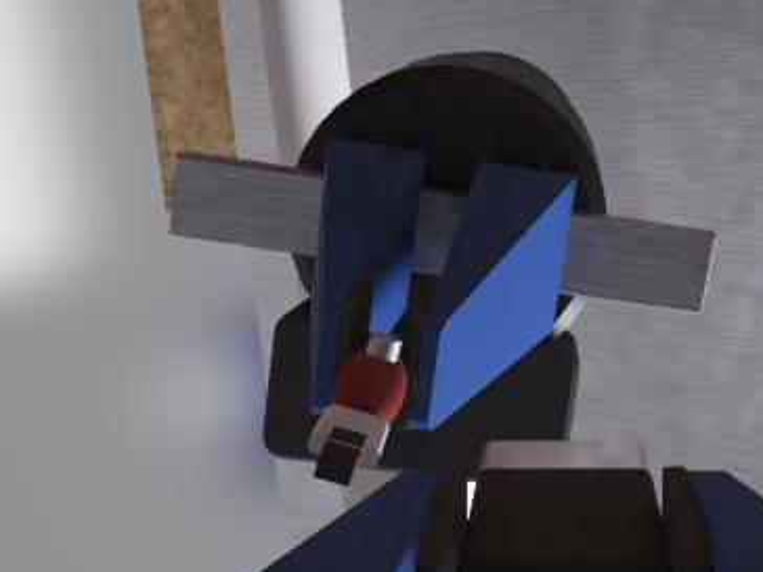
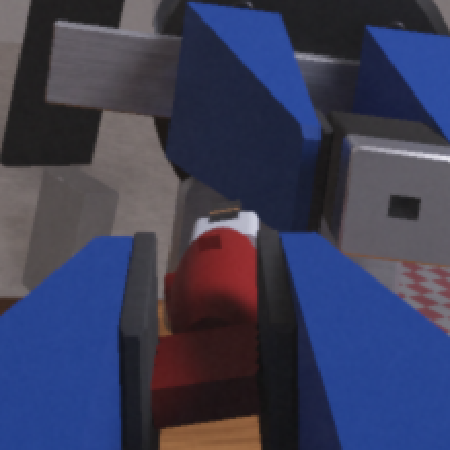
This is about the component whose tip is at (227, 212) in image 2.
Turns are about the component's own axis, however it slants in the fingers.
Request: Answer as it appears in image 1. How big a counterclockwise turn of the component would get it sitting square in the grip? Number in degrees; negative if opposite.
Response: 8.5
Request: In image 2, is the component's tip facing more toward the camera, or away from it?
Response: Away
